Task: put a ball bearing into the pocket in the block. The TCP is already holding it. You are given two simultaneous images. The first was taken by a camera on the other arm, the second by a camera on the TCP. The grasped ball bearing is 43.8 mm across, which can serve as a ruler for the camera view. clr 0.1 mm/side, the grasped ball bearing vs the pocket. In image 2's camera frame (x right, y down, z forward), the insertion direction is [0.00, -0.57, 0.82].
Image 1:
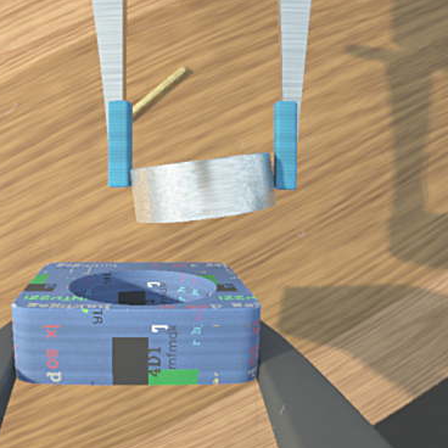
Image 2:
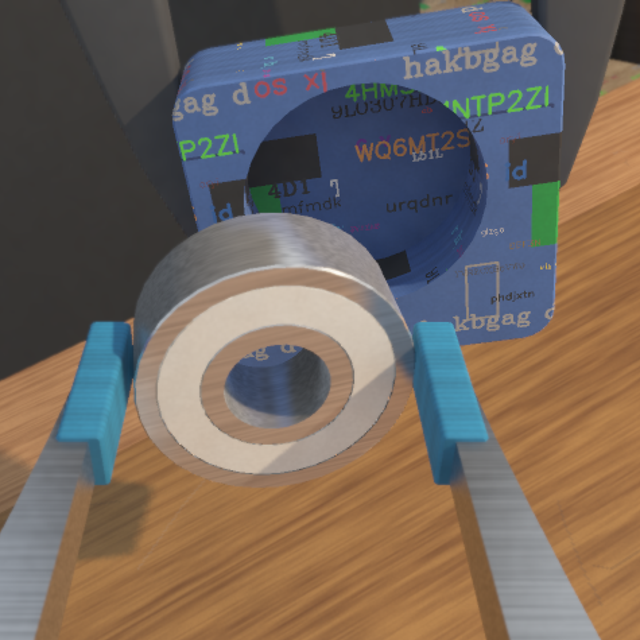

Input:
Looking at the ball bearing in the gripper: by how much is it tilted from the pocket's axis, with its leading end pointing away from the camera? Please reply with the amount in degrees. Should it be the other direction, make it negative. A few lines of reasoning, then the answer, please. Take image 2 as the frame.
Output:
If it were straight, the ball bearing would be seen about 35° from end-on
It's seen about 36° from end-on
Its back end leans 36 - 35 = 1° farther from the camera, so its leading end points closer to the camera
=> -1
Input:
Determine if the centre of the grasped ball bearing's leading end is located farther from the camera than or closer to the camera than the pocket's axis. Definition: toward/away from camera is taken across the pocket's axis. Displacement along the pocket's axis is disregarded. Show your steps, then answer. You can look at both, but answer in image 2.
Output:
Image 2: leading end at [264, 328], pocket at [365, 202]
Image 1: leading end at [206, 211], pocket at [142, 285]
Let g be the gap along the axis, d the offset away from image 2's camera, and s the offset to the right in image 2
s ≈ -19.4 mm
In image 2 it looks 17.0 mm out along the axis: 0.46 g + 0.88 d + 0.12 s = 17.0
In image 1 it looks 22.9 mm out along the axis: 0.97 g + 0.24 d + 0.01 s = 22.9
Solving: g = 21.1 mm, d = 10.9 mm
=> farther
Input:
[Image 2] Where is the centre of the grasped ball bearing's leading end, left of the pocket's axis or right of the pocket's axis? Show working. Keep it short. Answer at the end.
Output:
Leading end at [264, 328], pocket at [365, 202]
Gap along the axis ≈ 21.1 mm
Pushed straight in, it lands at [265, 264]
Its miss has a component of 104.7 px left
Scale that way ≈ 5.39 px/mm
Offset = 104.7 / 5.39 = 19.4 mm
=> left
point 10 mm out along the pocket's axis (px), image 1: [142, 252]
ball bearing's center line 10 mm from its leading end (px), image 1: [202, 179]
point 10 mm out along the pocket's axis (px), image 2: [370, 229]
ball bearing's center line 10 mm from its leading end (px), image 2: [272, 364]
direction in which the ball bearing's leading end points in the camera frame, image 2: [-0.14, -0.57, 0.81]
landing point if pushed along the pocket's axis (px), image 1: [205, 277]
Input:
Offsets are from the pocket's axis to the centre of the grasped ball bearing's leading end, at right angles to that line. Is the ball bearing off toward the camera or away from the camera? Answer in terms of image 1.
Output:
away from the camera
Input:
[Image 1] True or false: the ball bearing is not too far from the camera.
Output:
False
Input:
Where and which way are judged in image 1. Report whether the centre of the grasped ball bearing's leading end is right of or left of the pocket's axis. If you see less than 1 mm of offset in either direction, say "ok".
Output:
right
